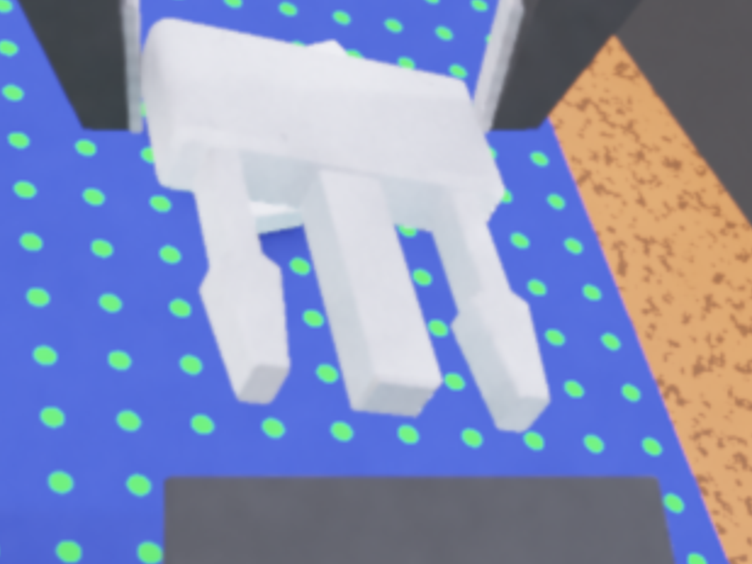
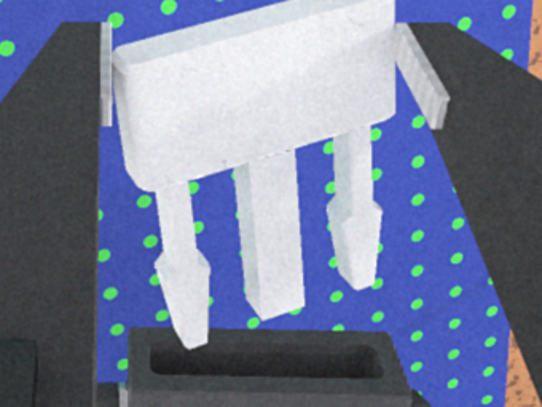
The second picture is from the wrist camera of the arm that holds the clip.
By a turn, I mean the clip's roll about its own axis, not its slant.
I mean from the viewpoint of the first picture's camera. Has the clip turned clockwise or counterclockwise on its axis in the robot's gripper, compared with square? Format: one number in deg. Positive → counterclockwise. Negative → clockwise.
-19
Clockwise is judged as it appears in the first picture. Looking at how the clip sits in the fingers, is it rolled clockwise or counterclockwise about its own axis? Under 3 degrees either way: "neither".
clockwise
